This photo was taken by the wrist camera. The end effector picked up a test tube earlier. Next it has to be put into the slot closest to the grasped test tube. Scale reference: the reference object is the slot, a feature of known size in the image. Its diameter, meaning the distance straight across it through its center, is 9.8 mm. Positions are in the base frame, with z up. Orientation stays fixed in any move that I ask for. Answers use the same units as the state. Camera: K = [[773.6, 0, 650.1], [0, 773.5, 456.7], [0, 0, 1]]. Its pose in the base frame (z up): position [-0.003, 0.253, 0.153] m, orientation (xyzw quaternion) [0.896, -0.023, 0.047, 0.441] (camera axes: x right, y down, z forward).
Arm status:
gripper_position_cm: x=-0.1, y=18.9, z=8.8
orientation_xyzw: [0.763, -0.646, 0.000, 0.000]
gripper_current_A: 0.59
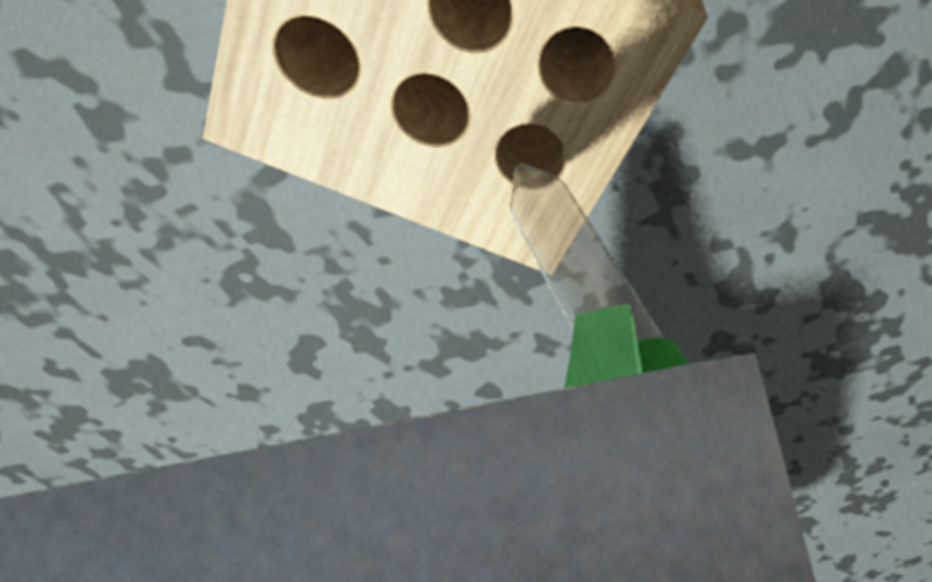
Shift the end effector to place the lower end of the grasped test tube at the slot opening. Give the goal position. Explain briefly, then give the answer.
Now at x=-0.1, y=18.9, z=8.8
Move by x=0.1, y=0.1, z=-0.2
x: -0.1 + 0.1 = 0.0
y: 18.9 + 0.1 = 19.0
z: 8.8 - 0.2 = 8.6
So: x=0.0, y=19.0, z=8.6
